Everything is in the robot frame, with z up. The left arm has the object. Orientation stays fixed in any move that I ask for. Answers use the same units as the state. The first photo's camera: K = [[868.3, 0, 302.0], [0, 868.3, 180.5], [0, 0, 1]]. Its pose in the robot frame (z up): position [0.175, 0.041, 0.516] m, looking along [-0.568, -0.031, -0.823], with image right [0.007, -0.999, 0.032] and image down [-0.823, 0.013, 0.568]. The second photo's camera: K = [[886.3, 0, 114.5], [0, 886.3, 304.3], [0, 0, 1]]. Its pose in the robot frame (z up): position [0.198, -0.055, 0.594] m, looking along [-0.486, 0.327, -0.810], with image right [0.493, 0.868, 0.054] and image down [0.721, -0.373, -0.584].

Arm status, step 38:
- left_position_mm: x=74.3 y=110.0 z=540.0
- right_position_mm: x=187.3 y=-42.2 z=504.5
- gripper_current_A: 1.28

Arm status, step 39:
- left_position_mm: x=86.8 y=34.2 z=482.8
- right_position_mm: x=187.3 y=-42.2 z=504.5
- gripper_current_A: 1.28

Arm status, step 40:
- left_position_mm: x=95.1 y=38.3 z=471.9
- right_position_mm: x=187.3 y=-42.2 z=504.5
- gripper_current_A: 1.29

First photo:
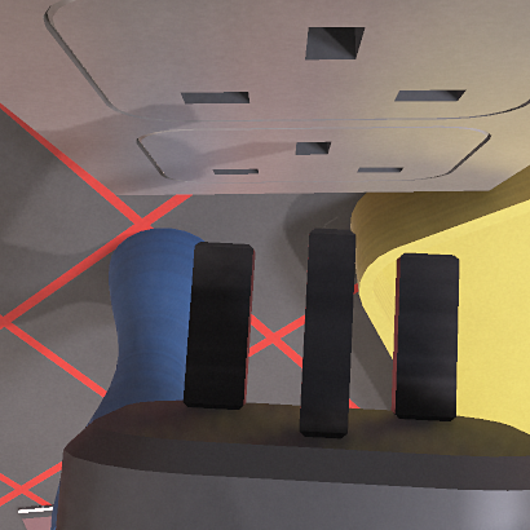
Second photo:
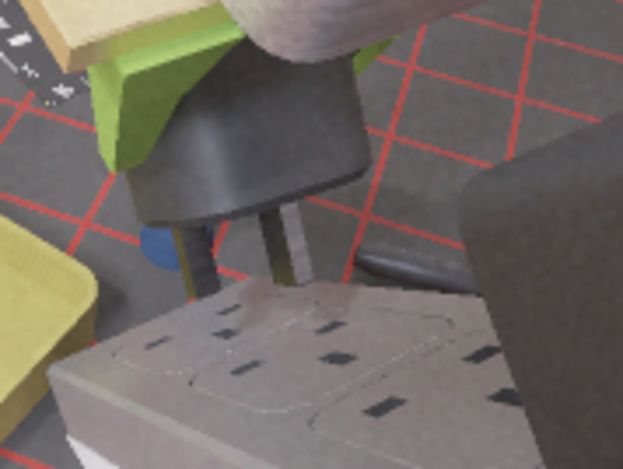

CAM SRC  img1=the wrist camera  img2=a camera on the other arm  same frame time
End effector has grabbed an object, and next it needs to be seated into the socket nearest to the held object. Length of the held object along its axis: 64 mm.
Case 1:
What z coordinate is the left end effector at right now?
471.9 mm
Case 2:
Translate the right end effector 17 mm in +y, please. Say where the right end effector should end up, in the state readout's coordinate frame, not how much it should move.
x=187.3 y=-25.2 z=504.5
